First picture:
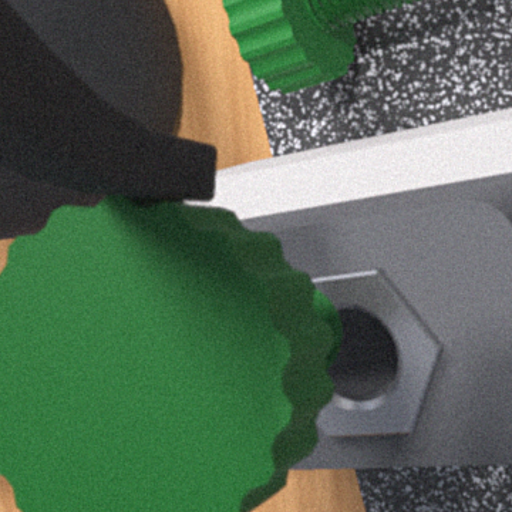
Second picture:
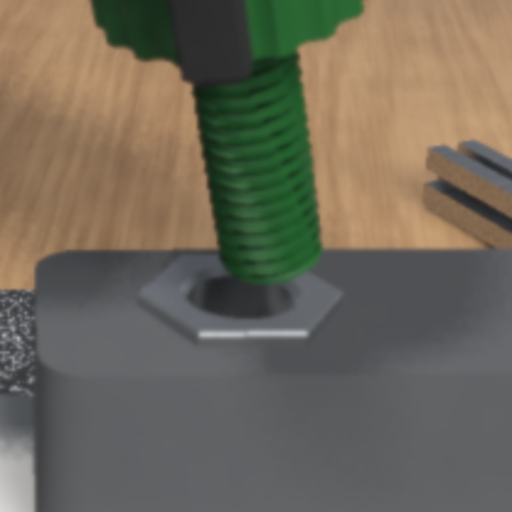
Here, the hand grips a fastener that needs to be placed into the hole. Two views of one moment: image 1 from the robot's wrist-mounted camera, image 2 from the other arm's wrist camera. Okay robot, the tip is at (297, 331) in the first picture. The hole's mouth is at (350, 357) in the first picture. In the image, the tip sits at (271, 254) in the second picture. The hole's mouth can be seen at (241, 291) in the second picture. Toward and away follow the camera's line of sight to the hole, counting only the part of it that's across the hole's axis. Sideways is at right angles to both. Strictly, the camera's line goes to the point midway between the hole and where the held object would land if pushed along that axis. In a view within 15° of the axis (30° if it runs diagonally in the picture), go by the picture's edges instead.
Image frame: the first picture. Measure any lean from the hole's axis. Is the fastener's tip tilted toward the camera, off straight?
No.
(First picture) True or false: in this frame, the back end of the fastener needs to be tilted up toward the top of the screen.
False
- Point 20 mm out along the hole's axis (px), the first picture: (294, 397)
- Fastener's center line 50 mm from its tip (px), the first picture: (155, 368)
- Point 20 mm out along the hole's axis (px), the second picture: (248, 171)
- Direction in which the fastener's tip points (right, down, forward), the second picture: [0.15, 0.82, 0.55]
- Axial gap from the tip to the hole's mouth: 9.9 mm
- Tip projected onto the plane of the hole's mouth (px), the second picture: (267, 313)
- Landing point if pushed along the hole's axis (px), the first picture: (324, 315)
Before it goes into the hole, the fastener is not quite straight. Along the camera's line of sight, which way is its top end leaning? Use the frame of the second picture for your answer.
Toward the camera
